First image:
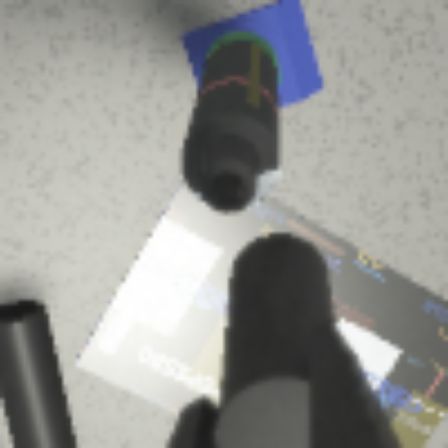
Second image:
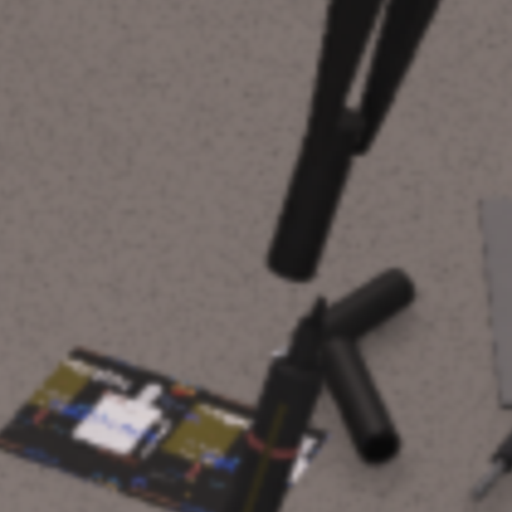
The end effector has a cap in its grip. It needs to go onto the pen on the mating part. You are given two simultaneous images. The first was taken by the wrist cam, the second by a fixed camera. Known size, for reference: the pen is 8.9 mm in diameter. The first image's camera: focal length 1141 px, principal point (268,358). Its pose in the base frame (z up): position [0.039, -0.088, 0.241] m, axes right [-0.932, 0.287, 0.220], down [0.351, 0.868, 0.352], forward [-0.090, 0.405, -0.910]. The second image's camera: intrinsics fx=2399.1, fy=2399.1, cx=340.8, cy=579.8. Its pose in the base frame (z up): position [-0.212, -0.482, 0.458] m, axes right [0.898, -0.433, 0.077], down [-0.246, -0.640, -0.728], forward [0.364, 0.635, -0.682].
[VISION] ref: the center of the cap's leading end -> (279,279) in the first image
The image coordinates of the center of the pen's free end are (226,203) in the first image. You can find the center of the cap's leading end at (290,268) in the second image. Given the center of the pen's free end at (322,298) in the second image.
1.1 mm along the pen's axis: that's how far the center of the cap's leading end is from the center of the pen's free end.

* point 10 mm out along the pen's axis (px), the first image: (223,227)
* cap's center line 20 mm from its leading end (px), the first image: (280,339)
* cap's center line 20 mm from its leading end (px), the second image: (311,201)
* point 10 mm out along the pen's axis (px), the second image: (333,265)
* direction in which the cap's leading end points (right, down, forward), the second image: [-0.28, 0.76, 0.58]
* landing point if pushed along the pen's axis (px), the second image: (289,272)
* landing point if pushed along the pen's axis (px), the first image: (279,276)
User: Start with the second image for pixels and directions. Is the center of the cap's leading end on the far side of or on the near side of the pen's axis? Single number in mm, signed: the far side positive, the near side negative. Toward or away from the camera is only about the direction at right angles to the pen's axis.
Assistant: 7.6
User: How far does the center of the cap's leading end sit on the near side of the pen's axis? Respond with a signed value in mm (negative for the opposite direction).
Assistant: -7.6
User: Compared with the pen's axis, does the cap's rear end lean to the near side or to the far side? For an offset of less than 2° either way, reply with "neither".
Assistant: neither
